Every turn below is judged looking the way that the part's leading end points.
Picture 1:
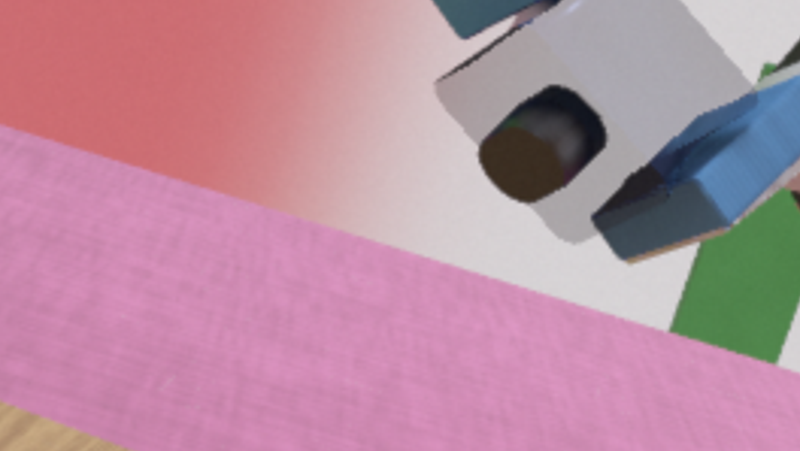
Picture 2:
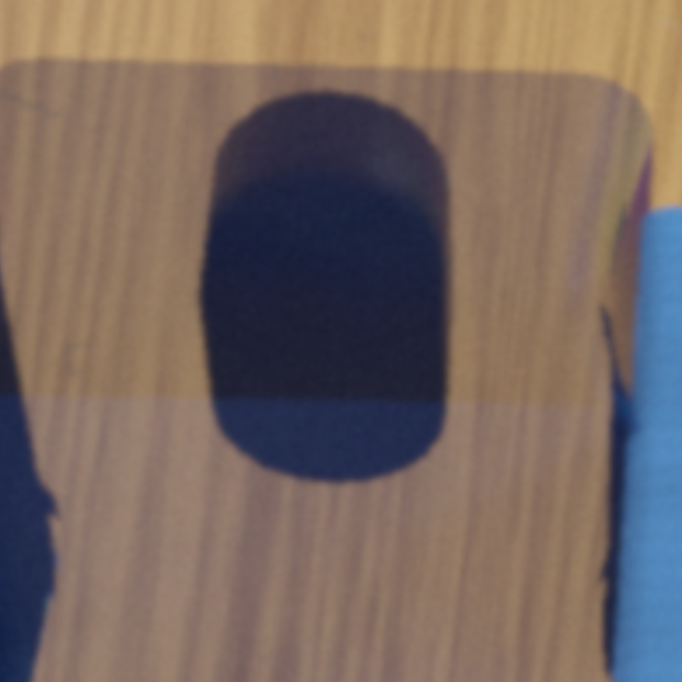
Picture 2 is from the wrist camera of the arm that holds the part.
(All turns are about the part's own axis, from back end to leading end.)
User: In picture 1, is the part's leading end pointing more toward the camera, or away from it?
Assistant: toward
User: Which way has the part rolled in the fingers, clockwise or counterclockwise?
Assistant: clockwise
